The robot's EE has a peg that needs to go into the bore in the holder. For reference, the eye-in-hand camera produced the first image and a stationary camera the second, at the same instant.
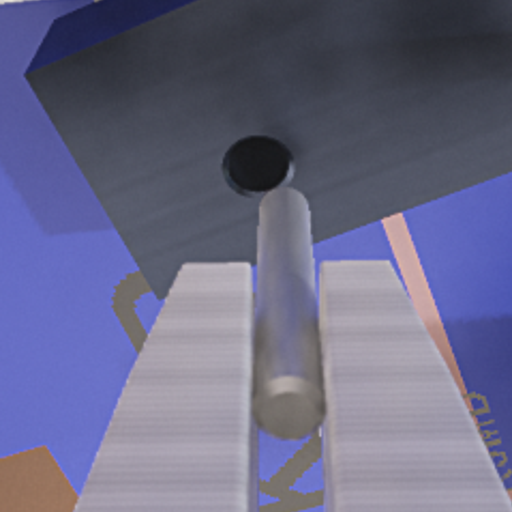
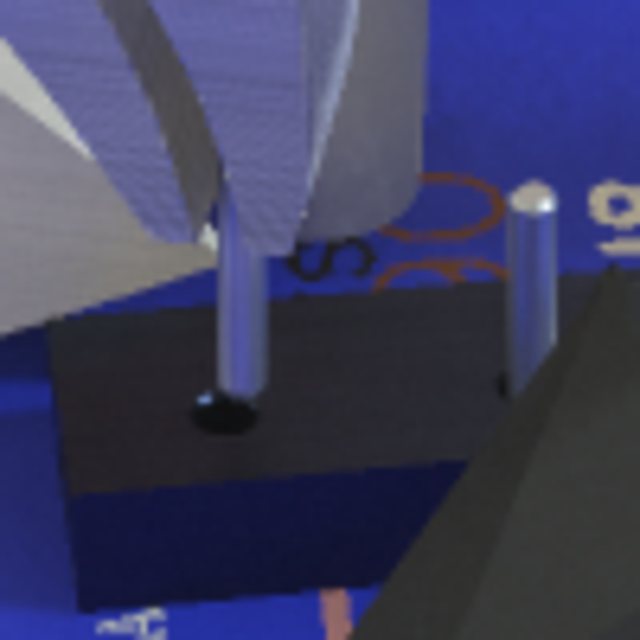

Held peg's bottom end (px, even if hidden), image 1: (284, 207)
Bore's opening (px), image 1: (258, 167)
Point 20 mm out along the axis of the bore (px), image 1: (260, 312)
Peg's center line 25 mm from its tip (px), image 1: (288, 376)
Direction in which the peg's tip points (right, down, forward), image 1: [0.03, -0.31, 0.95]
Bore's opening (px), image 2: (225, 413)
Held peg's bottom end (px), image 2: (242, 388)
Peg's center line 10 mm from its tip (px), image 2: (242, 285)
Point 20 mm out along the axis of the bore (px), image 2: (218, 225)
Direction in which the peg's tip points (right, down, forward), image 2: [-0.02, 0.83, 0.56]
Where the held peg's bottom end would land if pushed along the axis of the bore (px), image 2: (243, 427)
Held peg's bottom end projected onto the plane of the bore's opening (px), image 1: (282, 182)

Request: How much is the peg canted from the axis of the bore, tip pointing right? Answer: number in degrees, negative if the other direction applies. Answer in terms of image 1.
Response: 1

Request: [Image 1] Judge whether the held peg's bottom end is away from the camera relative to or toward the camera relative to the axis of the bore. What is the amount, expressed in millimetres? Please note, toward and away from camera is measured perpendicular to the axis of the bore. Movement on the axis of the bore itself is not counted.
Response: Away, 1.5 mm

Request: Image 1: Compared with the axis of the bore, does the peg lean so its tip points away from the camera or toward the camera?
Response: Away

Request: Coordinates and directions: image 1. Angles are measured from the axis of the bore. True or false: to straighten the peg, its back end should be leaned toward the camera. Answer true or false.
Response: false

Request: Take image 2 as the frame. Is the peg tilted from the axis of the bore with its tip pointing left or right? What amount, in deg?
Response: Left, 1°
